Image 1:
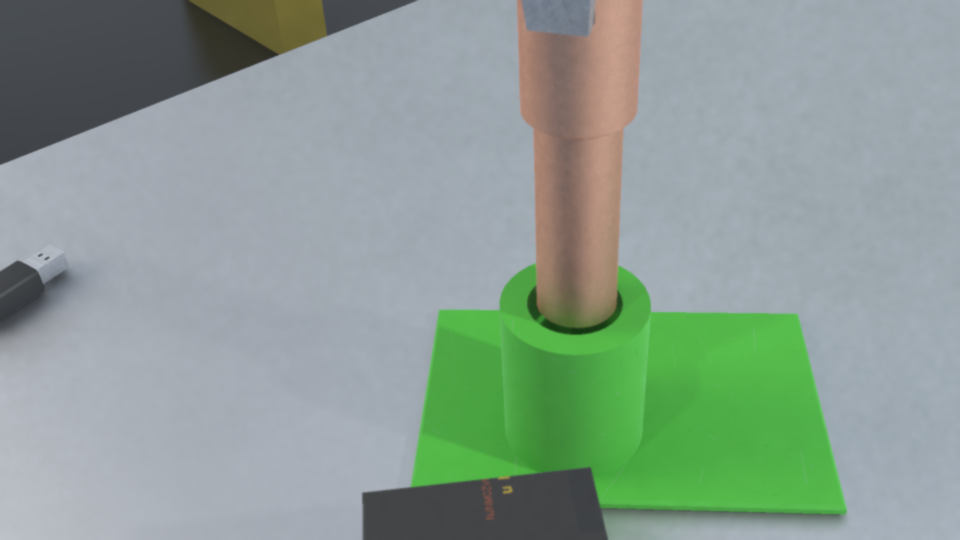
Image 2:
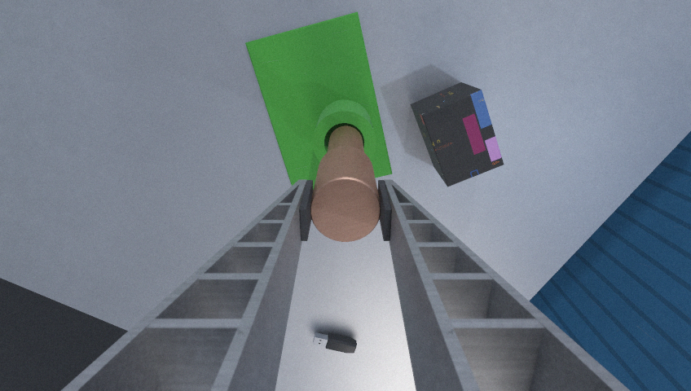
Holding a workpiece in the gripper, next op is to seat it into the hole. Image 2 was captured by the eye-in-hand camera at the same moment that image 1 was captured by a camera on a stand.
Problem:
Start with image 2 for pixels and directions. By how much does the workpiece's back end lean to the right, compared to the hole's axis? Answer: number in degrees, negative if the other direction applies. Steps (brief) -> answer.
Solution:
Tip at (345, 142)
50 mm back along its center line: (345, 169)
If it were straight, that would be at (345, 169)
The difference has a component of 0.1 px to the left
At about 2.13 px/mm, that's 0.1 / 2.13 = 0.0 mm
Its back end leans asin(0.0 / 50) = 0° that way
Answer: 0
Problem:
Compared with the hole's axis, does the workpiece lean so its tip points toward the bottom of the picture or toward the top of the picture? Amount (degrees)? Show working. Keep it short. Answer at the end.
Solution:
Tip at (345, 142)
50 mm back along its center line: (345, 169)
If it were straight, that would be at (345, 169)
The difference has a component of 0.2 px toward the bottom of the picture
At about 2.02 px/mm, that's 0.2 / 2.02 = 0.1 mm
Its back end leans asin(0.1 / 50) = 0° that way
Answer: 0°
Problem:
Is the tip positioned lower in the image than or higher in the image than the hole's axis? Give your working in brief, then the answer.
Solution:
Tip at (345, 142), hole at (344, 143)
Gap along the axis ≈ 1.4 mm
Pushed straight in, it lands at (345, 141)
Its miss has a component of 1.1 px toward the top of the picture
Scale that way ≈ 1.64 px/mm
Offset = 1.1 / 1.64 = 0.7 mm
Answer: higher
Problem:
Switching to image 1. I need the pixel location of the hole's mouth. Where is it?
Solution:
(574, 302)
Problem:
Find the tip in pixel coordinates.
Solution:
(576, 301)
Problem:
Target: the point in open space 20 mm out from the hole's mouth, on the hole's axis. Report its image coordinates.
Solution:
(575, 239)
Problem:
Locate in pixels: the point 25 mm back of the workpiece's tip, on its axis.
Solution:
(577, 220)
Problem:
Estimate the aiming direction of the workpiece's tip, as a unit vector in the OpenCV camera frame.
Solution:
[0.04, 0.79, 0.62]
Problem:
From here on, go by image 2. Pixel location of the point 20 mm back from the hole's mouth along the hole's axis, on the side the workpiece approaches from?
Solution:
(344, 152)
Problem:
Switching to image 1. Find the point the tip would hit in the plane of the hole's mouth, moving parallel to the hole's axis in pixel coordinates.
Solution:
(576, 305)
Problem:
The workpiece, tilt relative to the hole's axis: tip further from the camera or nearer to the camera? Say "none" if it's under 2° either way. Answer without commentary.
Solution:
none
